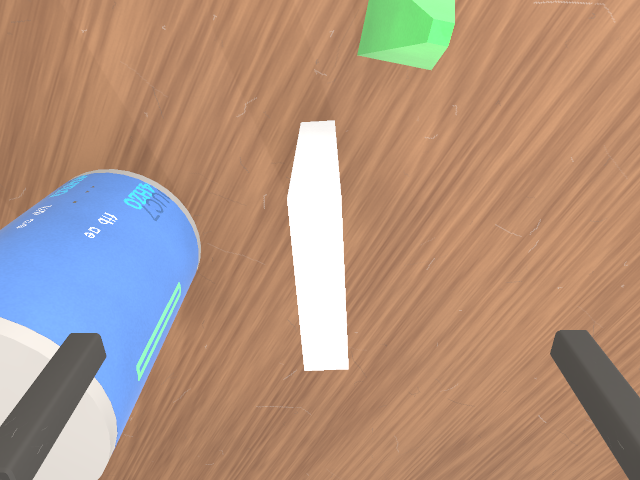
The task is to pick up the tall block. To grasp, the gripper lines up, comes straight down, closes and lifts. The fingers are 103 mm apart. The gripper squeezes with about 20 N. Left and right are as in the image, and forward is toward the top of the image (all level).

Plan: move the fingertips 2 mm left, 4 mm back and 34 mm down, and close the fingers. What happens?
It's held firmly, and lifts cleanly.

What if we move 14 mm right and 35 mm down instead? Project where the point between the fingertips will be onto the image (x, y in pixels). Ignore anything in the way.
(374, 265)

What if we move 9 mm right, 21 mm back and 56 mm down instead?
(350, 287)

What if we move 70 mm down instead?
(325, 216)
